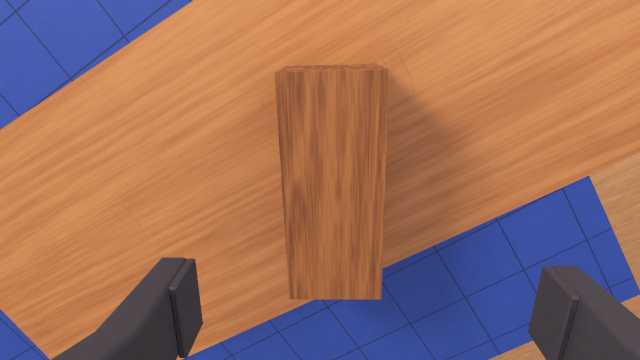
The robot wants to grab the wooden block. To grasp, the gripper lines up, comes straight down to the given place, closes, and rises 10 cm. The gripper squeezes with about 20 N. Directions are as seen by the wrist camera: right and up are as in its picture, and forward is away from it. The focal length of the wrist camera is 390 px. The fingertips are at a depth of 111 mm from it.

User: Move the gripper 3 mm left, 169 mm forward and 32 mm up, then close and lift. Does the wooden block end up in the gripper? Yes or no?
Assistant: Yes

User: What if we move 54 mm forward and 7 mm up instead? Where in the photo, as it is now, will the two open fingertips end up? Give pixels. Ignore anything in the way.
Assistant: (238, 239) and (463, 244)

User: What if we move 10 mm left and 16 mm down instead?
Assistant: (163, 347) and (497, 356)

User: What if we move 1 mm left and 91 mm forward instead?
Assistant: (251, 241) and (434, 245)
